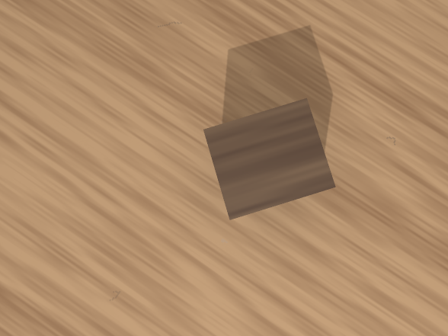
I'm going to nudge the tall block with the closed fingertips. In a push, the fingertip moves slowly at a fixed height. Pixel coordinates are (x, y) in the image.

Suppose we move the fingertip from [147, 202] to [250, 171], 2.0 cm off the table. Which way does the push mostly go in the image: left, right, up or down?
right

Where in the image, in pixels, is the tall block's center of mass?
[269, 164]

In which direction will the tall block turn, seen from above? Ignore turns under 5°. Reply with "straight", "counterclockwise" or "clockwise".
straight
